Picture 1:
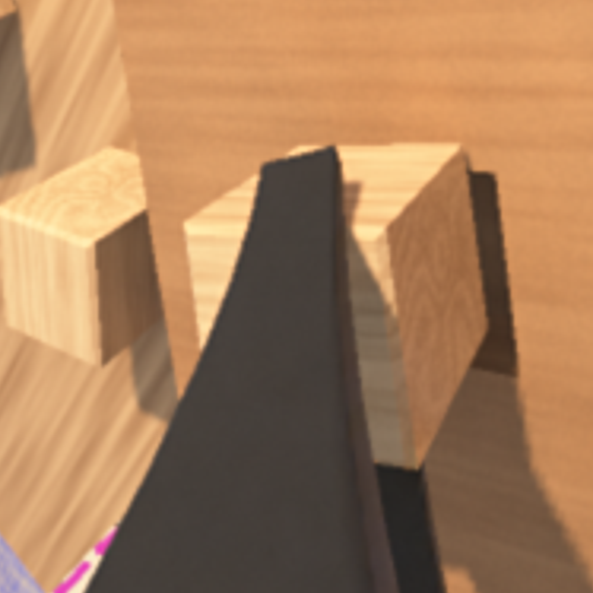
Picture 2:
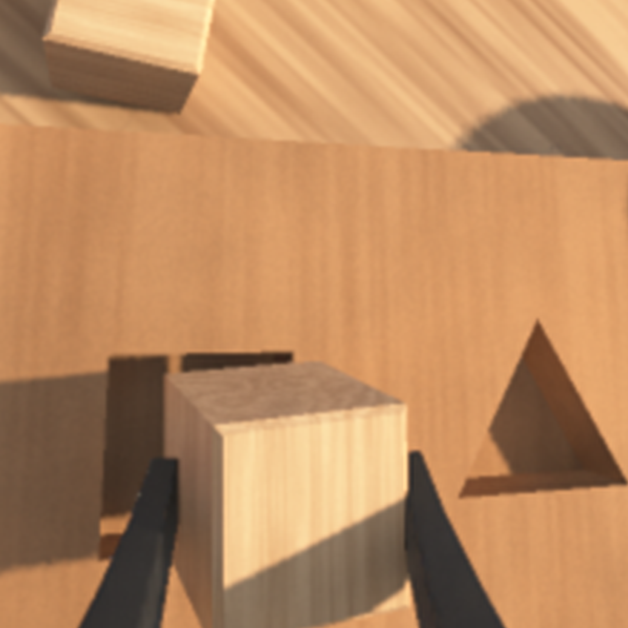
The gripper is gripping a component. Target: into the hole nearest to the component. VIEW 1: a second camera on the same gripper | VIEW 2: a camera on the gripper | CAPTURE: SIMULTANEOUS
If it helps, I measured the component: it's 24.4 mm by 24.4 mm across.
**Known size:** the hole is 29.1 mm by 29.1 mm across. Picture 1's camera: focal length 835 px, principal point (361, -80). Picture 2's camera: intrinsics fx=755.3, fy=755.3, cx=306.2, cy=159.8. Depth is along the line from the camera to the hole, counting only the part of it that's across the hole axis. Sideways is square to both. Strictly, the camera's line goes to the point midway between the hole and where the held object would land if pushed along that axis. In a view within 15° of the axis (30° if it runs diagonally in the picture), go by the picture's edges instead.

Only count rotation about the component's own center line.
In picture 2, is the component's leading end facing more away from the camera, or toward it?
Away
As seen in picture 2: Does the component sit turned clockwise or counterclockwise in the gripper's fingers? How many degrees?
Clockwise, 1 degree
